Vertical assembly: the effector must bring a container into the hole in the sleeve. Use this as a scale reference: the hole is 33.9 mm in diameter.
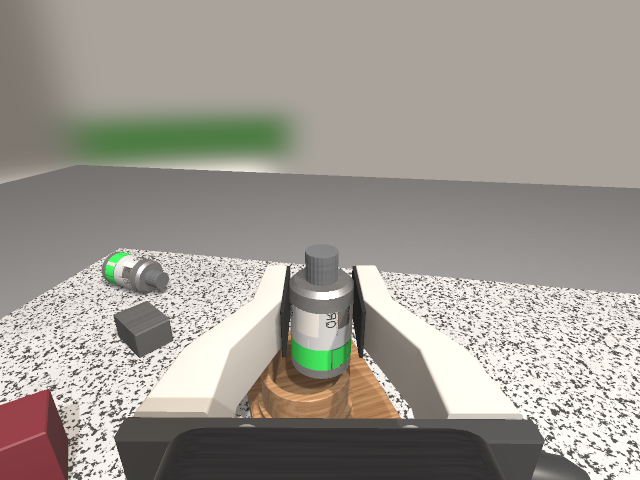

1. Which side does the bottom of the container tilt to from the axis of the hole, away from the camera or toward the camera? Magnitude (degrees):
0°
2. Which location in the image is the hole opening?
(305, 365)
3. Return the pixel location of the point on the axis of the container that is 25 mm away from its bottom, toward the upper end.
(321, 313)
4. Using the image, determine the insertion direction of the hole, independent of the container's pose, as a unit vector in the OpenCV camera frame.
[0.00, 0.92, 0.39]
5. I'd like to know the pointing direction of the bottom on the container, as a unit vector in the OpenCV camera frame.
[0.00, 0.92, 0.39]
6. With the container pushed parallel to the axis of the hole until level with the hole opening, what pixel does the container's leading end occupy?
(320, 366)
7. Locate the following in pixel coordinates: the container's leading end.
(320, 360)
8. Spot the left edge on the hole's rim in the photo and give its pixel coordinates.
(268, 365)
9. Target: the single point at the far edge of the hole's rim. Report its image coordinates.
(306, 341)
